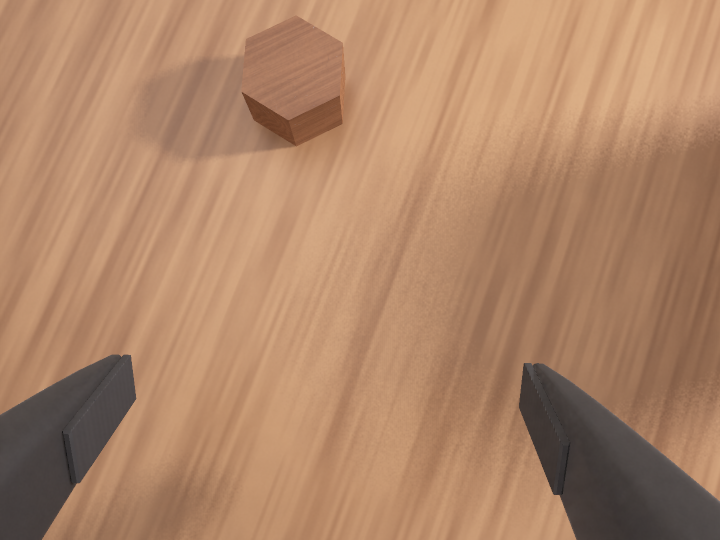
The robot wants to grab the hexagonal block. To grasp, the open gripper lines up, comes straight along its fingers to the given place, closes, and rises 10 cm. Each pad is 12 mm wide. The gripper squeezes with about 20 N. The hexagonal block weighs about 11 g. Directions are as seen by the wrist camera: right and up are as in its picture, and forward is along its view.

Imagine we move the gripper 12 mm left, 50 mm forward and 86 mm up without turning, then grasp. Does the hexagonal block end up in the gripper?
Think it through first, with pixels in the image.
Open fingertips: (151, 80) and (441, 84)
Their height above the table: 18 mm
Way in: clear.
The fingers overlap it by 8 mm from their tips.
Width at the pads: 30 mm
Once gripped, the pads press on it head-on.
Weight: about 11 g
Center of mass: (296, 83)
The pads can hold that.
Answer: Yes.

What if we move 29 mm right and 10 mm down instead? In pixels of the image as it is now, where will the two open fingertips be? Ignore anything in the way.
(253, 417) and (641, 426)

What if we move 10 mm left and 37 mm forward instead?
(146, 355) and (455, 361)

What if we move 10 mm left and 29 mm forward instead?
(135, 358) and (458, 365)

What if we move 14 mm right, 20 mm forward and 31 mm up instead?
(213, 250) and (554, 256)
